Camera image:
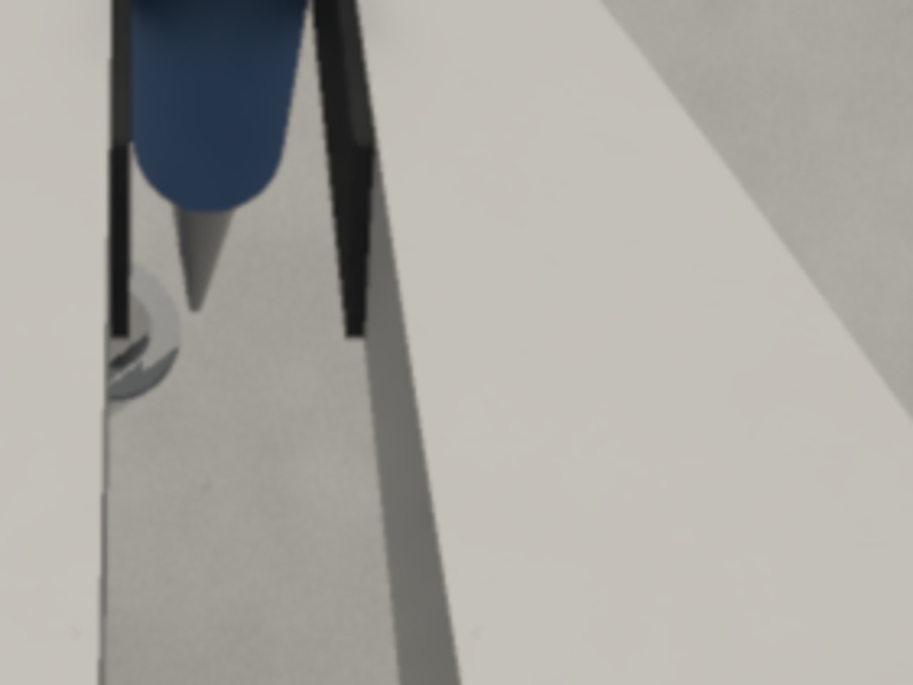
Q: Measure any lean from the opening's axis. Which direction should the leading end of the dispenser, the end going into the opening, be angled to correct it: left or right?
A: left

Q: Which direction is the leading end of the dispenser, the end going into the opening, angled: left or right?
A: right

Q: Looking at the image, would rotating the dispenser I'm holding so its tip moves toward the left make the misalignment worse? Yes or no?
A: No

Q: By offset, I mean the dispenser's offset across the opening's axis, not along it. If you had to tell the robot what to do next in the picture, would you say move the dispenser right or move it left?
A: I'd say move it left.
